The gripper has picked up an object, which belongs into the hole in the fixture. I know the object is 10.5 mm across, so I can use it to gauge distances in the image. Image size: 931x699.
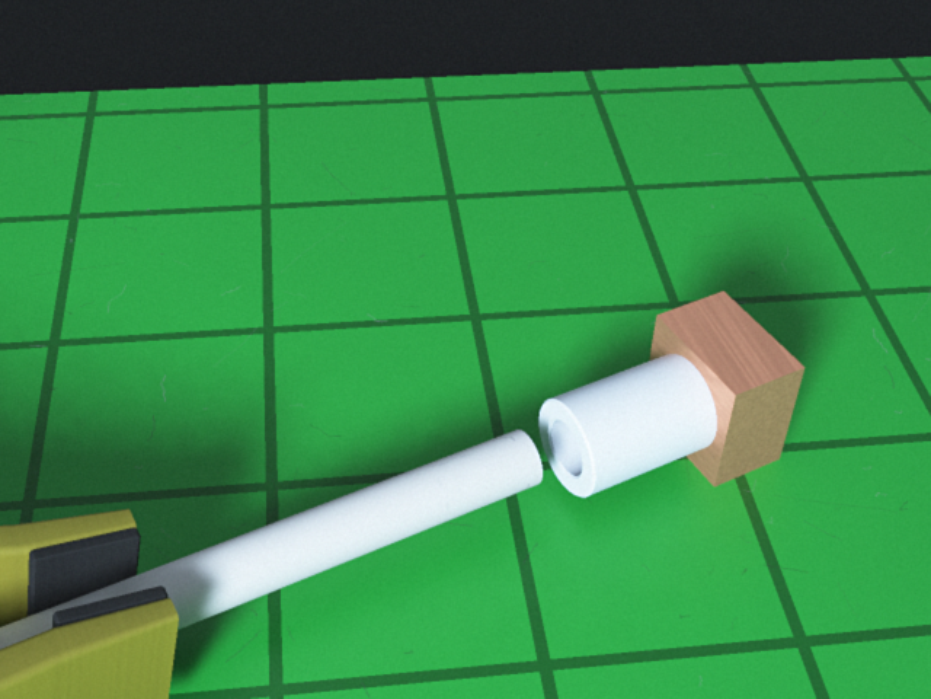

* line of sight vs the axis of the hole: 66°
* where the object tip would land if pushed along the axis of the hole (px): [561, 443]
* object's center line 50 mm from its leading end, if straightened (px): [269, 558]
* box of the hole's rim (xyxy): [549, 420, 581, 476]
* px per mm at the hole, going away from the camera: 2.3
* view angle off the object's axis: 67°
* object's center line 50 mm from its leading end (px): [269, 558]
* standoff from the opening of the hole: 7.2 mm

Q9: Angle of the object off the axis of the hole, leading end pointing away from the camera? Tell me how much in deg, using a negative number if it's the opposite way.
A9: 0
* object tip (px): [527, 457]

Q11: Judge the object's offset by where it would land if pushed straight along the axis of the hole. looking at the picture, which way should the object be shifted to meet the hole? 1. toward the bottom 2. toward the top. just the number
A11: 1
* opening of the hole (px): [565, 448]
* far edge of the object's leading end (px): [517, 461]
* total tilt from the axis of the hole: 0°
